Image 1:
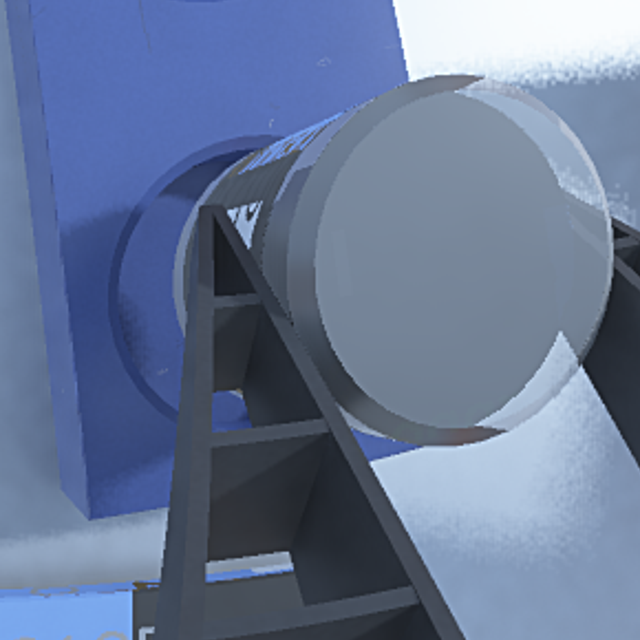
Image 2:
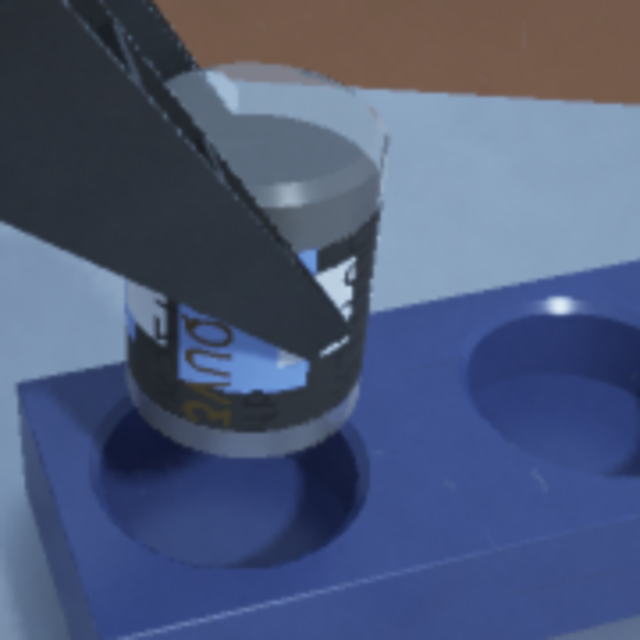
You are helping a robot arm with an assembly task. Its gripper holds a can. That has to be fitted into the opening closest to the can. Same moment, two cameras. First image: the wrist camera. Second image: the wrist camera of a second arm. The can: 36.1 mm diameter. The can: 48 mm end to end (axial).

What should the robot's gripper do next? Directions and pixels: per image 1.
It's lined up and straight, so slide it straight in.
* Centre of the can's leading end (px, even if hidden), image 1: [301, 275]
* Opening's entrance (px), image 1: [263, 289]
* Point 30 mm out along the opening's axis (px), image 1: [341, 285]
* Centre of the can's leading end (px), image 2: [241, 385]
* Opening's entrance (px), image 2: [228, 460]
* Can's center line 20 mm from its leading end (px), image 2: [246, 283]
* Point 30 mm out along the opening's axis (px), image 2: [234, 317]
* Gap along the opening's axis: 16.2 mm
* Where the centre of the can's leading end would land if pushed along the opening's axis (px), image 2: [238, 459]
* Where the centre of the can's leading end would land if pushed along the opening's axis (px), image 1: [262, 278]
